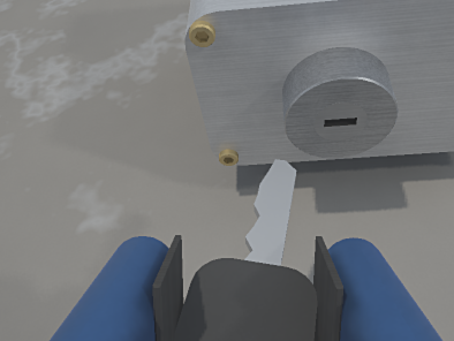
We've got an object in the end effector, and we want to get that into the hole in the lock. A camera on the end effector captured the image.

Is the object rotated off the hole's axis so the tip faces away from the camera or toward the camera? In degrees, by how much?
away, 7.2°

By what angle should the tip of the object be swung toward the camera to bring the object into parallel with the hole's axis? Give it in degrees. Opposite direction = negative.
7.2

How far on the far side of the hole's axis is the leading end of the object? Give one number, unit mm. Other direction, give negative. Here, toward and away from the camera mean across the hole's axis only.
-5.9

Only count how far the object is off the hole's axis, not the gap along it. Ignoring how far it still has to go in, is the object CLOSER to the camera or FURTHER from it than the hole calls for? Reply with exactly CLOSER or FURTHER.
CLOSER

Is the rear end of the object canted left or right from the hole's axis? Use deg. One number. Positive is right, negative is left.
-9.5

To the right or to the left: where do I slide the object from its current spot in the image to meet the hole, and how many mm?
To the right, 16.7 mm

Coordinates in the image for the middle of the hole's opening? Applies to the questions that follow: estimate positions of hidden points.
[340, 122]

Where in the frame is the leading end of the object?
[280, 163]

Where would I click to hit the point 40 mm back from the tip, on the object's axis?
[250, 308]

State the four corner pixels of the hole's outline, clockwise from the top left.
[324, 119], [357, 117], [356, 124], [323, 126]

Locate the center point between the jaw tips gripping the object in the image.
[248, 289]

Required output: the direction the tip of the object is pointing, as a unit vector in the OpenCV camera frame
[0.18, -0.72, 0.68]

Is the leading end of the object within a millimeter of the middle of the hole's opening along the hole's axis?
no

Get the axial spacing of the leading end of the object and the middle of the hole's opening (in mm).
17.3 mm

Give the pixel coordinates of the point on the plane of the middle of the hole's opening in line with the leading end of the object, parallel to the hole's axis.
[277, 114]
